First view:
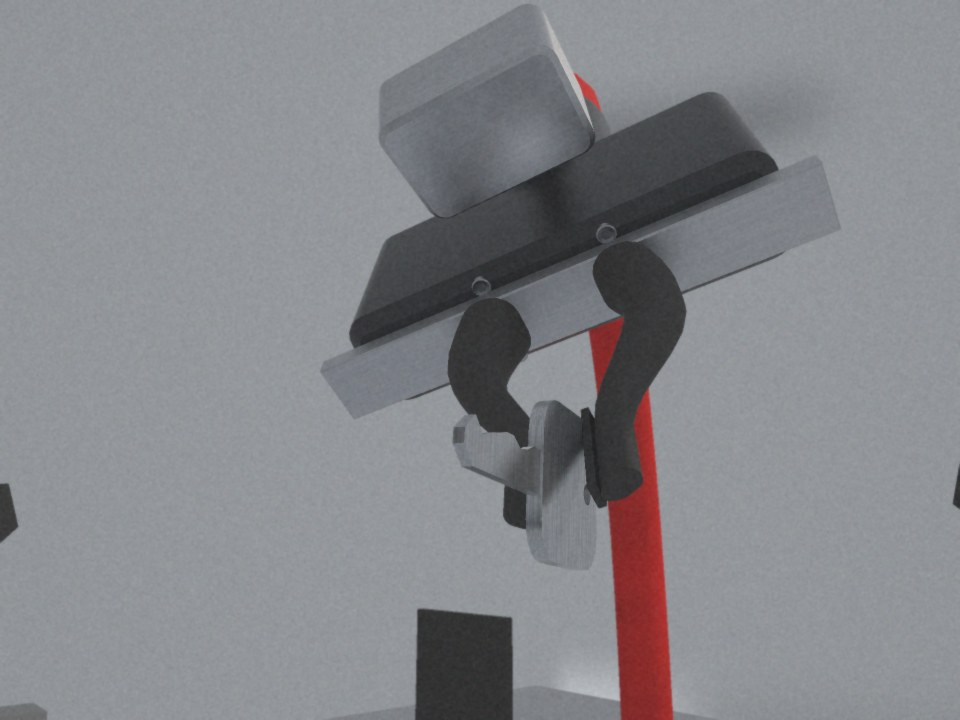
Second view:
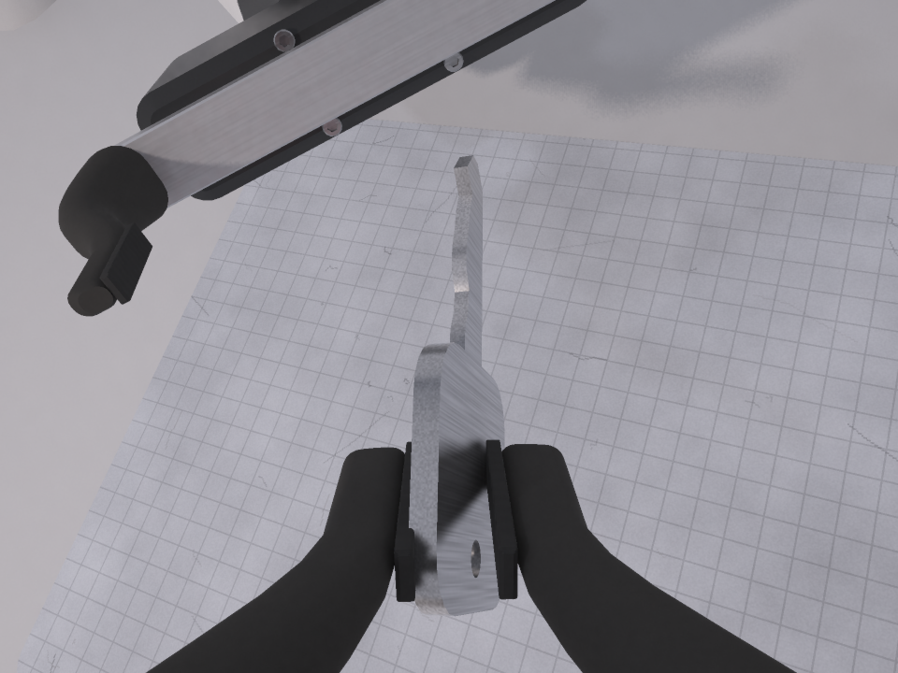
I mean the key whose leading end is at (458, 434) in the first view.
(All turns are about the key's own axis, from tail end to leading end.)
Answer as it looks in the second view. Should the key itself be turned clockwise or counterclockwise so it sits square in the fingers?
Clockwise

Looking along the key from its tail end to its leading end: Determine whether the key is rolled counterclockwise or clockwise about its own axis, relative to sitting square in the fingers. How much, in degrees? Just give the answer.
Counterclockwise, 17°
